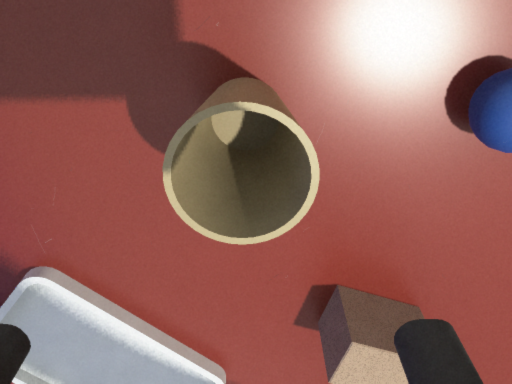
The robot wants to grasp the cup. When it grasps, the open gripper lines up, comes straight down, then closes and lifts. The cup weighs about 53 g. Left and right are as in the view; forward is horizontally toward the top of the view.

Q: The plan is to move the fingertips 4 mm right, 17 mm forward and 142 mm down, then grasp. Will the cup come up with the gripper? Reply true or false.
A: false

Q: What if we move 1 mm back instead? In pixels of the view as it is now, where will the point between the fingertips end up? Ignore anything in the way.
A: (212, 340)

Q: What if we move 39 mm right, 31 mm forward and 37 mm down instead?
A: (375, 133)

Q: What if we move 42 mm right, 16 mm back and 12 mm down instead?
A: (387, 349)

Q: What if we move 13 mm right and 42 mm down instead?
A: (268, 229)

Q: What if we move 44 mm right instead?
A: (423, 334)

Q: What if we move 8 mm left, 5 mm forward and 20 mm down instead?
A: (184, 260)
